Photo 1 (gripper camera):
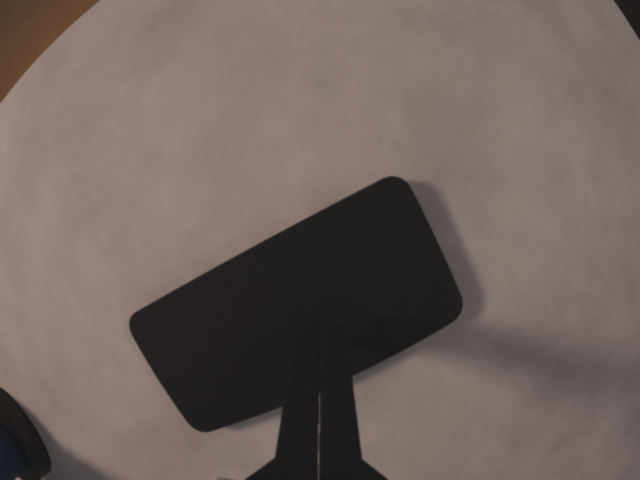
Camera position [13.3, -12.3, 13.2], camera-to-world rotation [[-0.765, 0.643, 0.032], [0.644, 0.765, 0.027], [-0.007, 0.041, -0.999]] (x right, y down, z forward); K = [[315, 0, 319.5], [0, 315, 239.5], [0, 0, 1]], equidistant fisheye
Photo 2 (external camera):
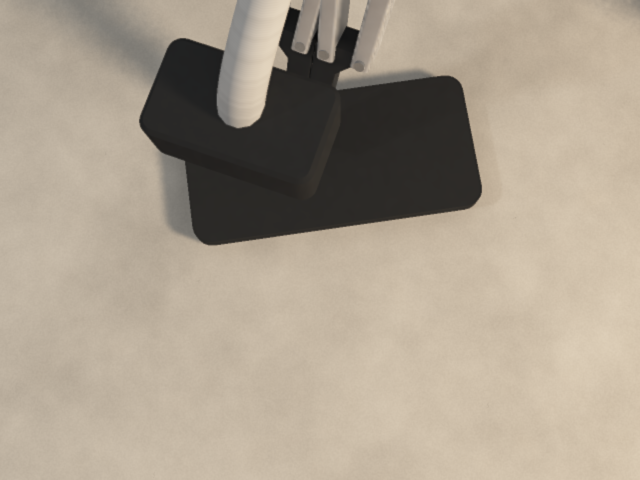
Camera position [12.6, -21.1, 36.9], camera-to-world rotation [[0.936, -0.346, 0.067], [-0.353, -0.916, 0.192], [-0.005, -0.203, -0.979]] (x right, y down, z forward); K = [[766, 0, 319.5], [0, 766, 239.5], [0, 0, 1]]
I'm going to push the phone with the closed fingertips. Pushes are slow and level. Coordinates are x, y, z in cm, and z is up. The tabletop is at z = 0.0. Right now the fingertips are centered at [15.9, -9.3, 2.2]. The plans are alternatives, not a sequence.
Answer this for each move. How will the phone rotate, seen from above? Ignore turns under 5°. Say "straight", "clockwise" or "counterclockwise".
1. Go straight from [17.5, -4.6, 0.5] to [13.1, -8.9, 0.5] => counterclockwise
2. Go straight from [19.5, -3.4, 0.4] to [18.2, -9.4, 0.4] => clockwise
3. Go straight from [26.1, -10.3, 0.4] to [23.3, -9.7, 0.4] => straight
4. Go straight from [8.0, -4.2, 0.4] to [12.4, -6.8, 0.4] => straight
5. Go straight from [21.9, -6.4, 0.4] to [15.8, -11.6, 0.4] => clockwise
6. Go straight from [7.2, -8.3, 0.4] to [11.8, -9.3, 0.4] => straight
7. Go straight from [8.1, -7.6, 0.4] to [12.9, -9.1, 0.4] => straight
